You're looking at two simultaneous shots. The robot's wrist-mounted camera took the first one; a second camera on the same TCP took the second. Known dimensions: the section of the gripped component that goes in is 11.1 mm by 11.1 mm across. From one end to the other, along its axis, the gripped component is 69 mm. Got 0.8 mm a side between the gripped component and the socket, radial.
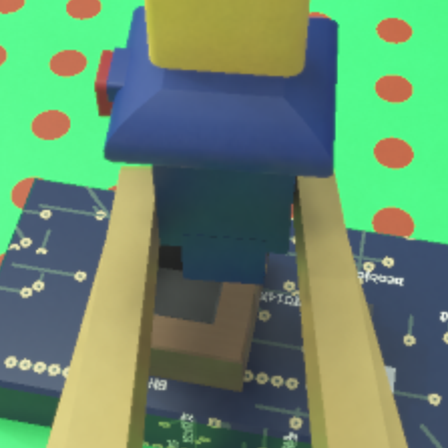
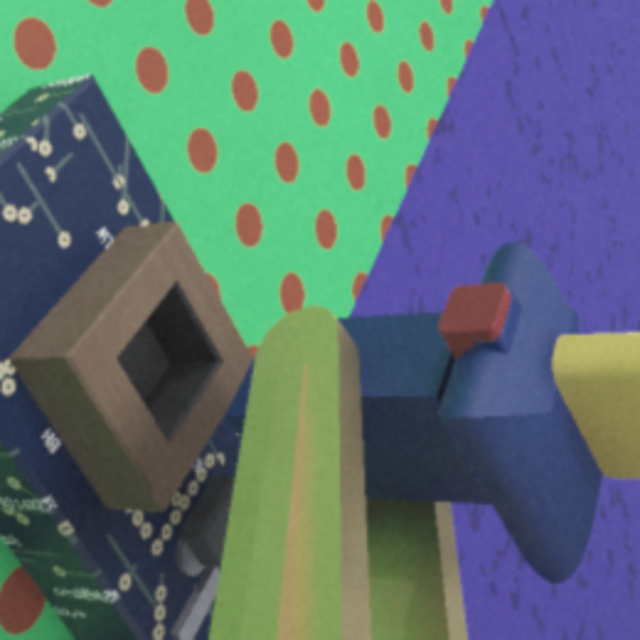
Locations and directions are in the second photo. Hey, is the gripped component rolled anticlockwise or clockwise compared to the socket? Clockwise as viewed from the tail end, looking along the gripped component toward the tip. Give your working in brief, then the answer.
Across its tip, its midline runs from (246, 445) to (281, 371)
Matched to the socket, that would run from (244, 442) to (283, 374)
So it's rolled about 6° anticlockwise
Answer: Anticlockwise
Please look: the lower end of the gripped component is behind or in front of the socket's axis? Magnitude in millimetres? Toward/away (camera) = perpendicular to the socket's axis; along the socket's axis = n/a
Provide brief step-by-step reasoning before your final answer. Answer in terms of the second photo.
The second photo: tip at (264, 407), socket at (173, 360)
The first photo: tip at (227, 250), socket at (178, 277)
Let g be the gap along the axis, d the offset away from the second photo's camera, and s the offset downward in the second photo
s ≈ 5.5 mm
In the second photo it looks 10.9 mm out along the axis: 0.74 g + 0.67 d - 0.02 s = 10.9
In the first photo it looks 7.2 mm across the axis (right is positive): 0.87 d + 0.49 s = 7.2
Solving: g = 10.2 mm, d = 5.2 mm
Answer: Behind, 5.2 mm
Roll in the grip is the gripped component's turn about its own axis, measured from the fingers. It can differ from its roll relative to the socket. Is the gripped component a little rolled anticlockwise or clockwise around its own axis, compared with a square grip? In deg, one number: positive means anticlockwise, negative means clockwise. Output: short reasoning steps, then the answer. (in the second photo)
Across its tip, its midline runs from (246, 445) to (281, 371)
Square in the fingers, that would run from (248, 447) to (280, 368)
So it's rolled about 5° clockwise
Answer: -5
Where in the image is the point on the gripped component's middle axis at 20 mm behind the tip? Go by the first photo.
(227, 164)
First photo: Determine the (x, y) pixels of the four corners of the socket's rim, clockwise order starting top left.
(147, 236), (227, 249), (211, 321), (126, 306)
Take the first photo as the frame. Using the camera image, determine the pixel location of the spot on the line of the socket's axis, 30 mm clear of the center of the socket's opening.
(169, 154)
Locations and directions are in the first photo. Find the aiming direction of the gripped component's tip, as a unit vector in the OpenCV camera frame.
[-0.01, 0.62, 0.79]
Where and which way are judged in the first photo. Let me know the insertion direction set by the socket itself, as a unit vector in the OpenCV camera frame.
[-0.01, 0.62, 0.79]
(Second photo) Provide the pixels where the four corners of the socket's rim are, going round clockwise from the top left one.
(176, 284), (220, 361), (169, 439), (120, 358)
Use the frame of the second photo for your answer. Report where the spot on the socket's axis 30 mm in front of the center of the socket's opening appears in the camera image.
(383, 353)
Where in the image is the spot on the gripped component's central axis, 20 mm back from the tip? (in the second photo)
(410, 407)
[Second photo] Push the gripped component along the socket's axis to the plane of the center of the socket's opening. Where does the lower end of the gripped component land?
(199, 407)
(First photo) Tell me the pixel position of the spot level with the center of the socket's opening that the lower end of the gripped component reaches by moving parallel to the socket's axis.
(227, 286)
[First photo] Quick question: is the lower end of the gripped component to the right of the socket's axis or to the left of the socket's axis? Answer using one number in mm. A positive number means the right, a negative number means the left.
+7.3
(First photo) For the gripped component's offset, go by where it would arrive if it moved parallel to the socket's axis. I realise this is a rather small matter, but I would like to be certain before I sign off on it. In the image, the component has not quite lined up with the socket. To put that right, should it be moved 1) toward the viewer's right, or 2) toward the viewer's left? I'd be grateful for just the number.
2
